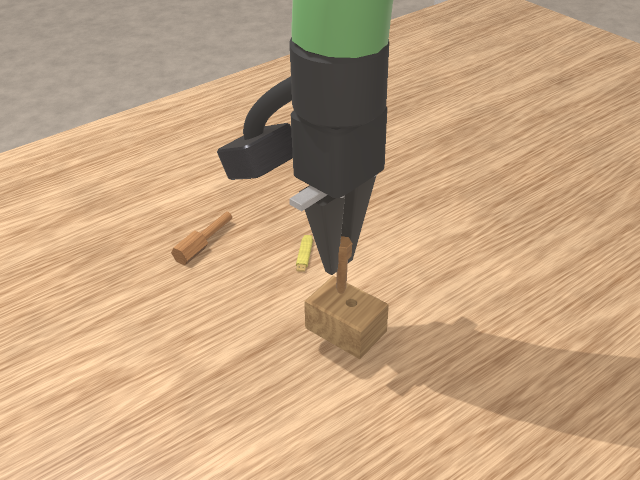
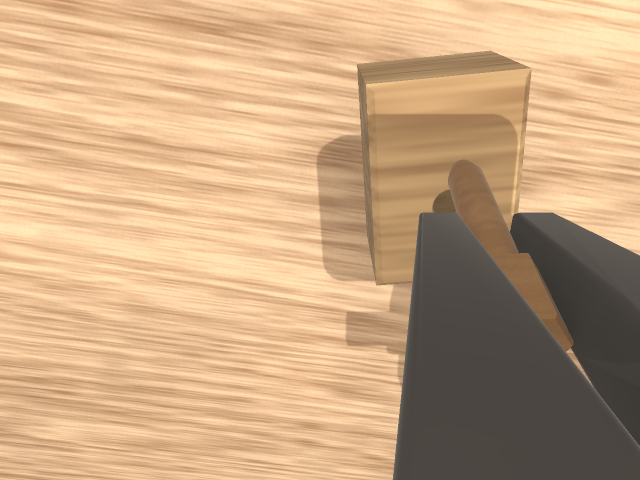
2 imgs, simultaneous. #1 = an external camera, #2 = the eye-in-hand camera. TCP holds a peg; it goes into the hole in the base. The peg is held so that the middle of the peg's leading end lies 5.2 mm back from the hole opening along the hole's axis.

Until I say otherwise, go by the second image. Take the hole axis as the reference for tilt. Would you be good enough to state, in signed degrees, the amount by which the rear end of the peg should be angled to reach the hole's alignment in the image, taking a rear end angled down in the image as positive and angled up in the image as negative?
-5.9°
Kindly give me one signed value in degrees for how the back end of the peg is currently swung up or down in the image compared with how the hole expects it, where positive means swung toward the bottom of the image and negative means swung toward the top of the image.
+5.9°
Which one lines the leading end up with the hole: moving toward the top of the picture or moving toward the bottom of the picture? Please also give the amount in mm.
11.5 mm down
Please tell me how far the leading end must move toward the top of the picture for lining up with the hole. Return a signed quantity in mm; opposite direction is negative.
-11.5
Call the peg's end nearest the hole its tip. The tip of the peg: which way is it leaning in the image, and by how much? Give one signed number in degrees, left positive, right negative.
-4.3°
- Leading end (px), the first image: [341, 291]
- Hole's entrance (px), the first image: [351, 302]
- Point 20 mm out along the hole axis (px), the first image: [351, 284]
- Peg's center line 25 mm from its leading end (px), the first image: [342, 270]
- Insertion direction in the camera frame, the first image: [0.02, 0.77, 0.64]
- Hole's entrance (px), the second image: [450, 206]
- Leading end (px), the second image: [462, 170]
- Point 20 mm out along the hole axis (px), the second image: [471, 242]
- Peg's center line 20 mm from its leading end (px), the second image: [478, 213]
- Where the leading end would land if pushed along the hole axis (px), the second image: [457, 163]
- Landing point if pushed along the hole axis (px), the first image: [340, 295]
